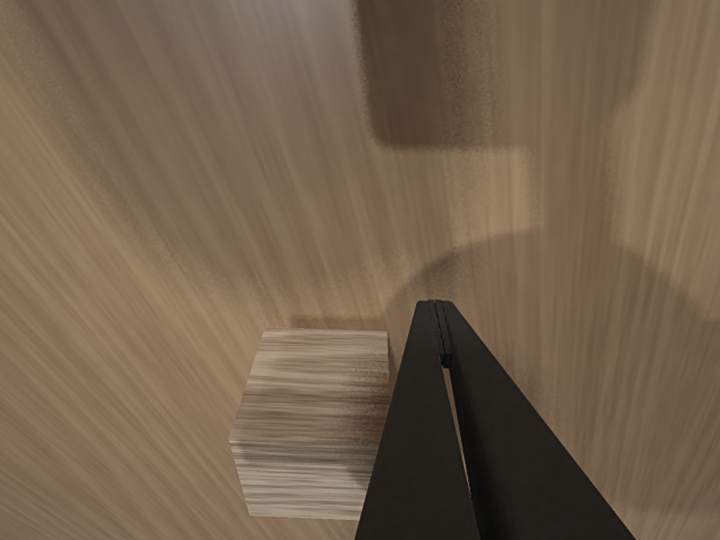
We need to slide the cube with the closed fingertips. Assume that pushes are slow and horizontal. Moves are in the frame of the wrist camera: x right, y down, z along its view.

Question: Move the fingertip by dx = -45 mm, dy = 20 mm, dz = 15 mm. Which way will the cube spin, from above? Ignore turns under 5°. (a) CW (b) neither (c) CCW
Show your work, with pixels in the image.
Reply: The push goes from [433, 306] to [272, 370].
In the image, it goes mostly left.
The center of mass is at [321, 419]. Projected to the push's height, it's at [322, 408].
The push's line passes above the center of mass.
Pushing left, above the center of mass, turns it counterclockwise.
Answer: c
